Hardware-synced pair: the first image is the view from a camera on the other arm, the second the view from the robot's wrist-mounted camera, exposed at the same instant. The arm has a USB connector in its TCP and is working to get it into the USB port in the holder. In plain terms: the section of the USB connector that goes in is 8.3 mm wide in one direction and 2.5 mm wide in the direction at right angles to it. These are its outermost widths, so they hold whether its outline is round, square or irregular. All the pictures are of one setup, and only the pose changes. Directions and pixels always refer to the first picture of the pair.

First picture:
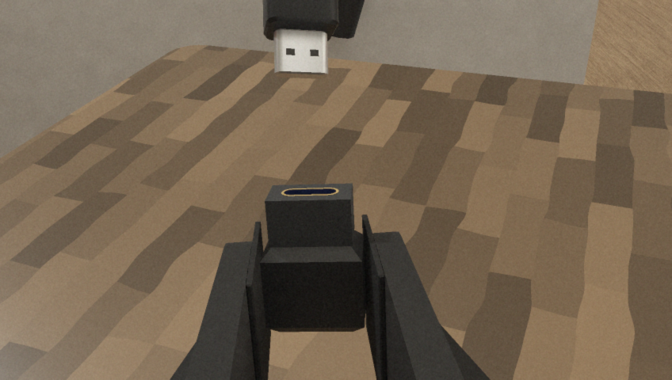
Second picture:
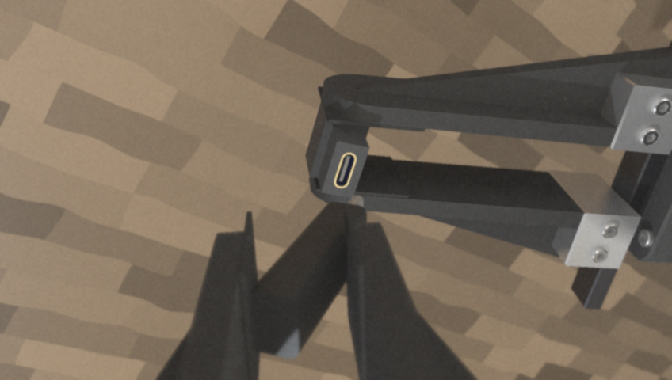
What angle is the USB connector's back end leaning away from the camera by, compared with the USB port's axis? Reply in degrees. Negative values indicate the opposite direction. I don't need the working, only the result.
+28
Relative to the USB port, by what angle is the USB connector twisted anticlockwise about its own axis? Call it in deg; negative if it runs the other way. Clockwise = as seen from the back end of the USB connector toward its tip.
+17
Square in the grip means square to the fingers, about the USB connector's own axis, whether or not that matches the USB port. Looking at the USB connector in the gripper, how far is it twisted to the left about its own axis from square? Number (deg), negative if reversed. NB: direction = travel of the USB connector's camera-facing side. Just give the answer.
+2
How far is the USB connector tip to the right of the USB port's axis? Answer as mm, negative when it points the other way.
0
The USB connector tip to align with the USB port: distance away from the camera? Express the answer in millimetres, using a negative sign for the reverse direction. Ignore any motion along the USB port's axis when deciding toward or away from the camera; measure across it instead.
0
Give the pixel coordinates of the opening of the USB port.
[310, 192]
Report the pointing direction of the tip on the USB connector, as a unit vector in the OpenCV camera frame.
[0.03, 0.99, -0.14]

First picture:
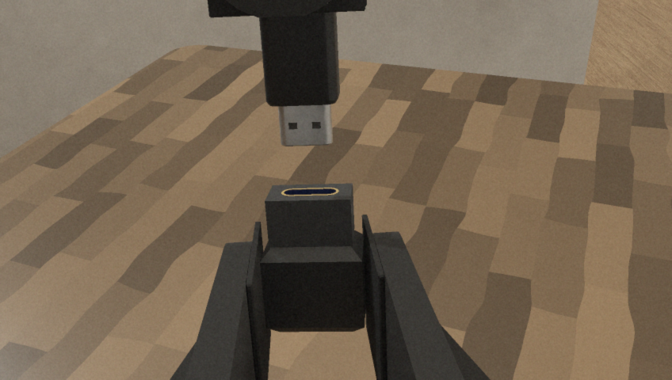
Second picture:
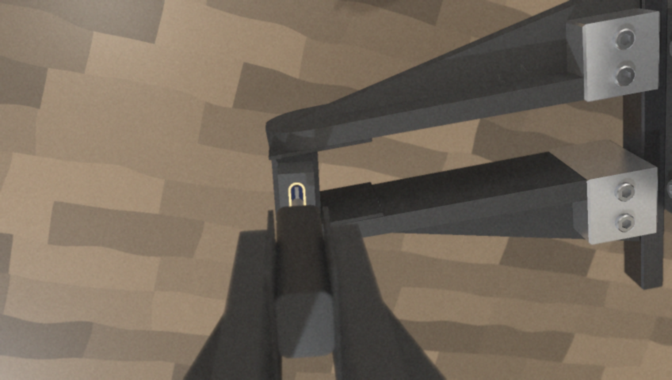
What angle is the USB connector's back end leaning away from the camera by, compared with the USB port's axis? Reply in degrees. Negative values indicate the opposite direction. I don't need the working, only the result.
0
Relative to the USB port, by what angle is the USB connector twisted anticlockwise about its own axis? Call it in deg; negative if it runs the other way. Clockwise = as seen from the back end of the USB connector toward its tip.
0
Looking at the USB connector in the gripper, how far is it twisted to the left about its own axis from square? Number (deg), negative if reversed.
0
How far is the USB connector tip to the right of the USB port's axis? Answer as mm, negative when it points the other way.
0
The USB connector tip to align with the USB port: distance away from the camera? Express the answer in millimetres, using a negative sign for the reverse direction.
0
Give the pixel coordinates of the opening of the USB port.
[310, 192]
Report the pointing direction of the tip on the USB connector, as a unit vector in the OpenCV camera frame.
[0.05, 0.94, 0.33]

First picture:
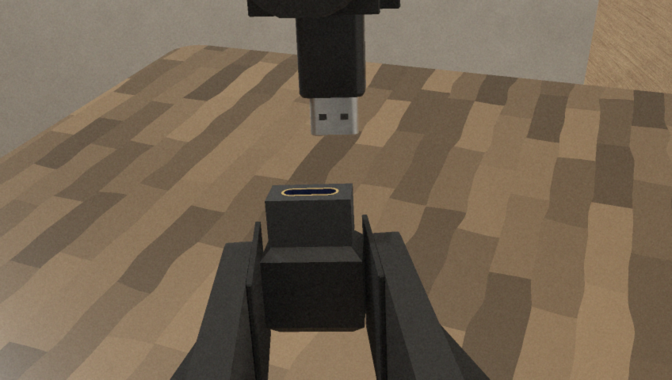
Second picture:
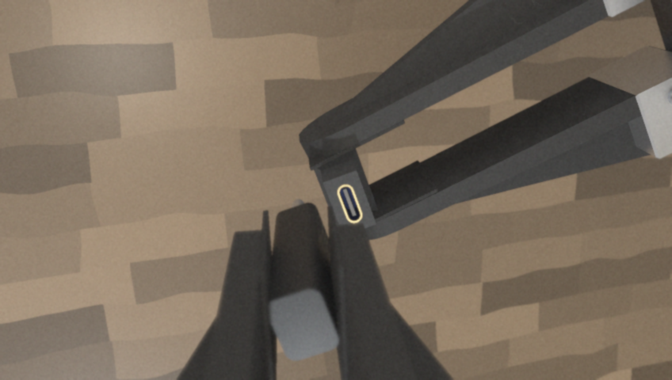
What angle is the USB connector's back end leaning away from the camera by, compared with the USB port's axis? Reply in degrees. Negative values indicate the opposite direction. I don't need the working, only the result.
+2
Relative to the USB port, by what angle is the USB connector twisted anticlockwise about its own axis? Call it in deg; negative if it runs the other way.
-1
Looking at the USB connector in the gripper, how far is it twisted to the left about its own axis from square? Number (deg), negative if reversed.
-17
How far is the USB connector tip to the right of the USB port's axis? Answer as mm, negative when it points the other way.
+5
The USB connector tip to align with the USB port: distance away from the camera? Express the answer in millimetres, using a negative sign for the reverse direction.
-9
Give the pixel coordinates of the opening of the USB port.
[310, 192]
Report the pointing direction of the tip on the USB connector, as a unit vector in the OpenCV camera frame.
[0.04, 0.95, 0.30]

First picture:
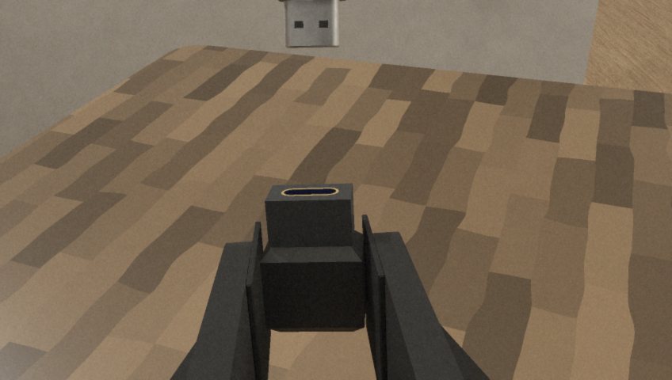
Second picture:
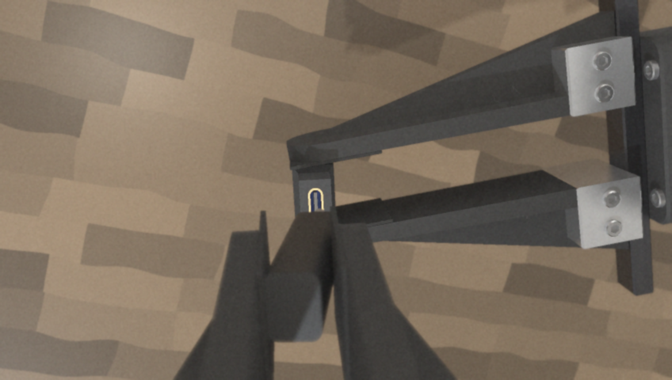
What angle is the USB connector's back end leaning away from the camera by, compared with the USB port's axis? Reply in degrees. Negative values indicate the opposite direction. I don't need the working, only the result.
+8
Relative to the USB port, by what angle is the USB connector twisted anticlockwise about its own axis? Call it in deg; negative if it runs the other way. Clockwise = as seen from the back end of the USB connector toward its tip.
0
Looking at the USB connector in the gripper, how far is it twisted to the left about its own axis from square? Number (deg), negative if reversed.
0
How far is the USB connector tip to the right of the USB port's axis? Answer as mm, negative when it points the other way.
+2
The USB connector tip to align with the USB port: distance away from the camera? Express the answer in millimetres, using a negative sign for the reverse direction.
0
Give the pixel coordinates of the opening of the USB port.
[310, 192]
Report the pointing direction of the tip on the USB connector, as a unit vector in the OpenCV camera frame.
[0.01, 0.98, 0.19]
